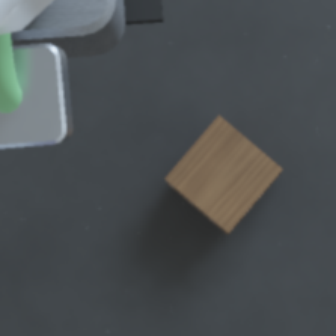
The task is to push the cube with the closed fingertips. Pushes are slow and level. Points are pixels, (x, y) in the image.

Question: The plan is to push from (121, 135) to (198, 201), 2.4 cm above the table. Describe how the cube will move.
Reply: It slides, and turns counterclockwise by about 40° (seen from above).
